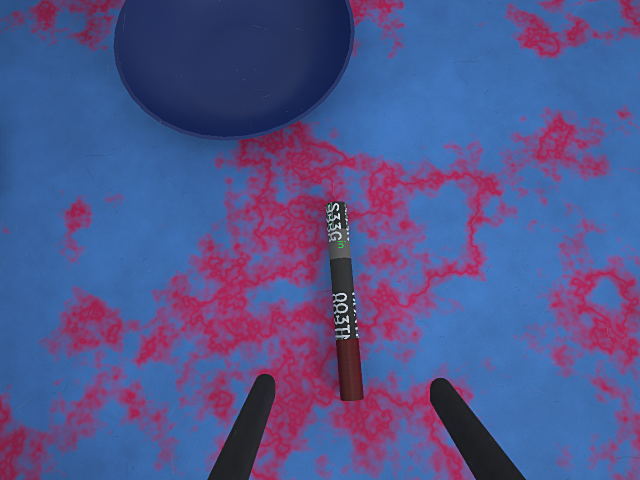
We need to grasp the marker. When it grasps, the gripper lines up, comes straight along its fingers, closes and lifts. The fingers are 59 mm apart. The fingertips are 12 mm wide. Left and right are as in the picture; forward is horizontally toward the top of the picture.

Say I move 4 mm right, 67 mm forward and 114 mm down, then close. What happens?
It slips out of the fingers as they lift.

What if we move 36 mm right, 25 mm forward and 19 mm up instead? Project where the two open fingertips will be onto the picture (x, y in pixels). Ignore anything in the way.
[372, 321] and [541, 324]

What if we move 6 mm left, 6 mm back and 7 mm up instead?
[256, 408] and [418, 412]

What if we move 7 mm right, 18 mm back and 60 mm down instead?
[303, 407] and [415, 409]

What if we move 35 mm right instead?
[364, 387] and [518, 391]

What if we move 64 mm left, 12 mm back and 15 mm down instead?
[129, 412] and [268, 416]

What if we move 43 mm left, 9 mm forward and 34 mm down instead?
[196, 357] and [318, 360]

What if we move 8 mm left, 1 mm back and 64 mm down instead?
[276, 372] and [383, 374]

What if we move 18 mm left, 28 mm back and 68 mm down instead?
[258, 423] and [366, 426]
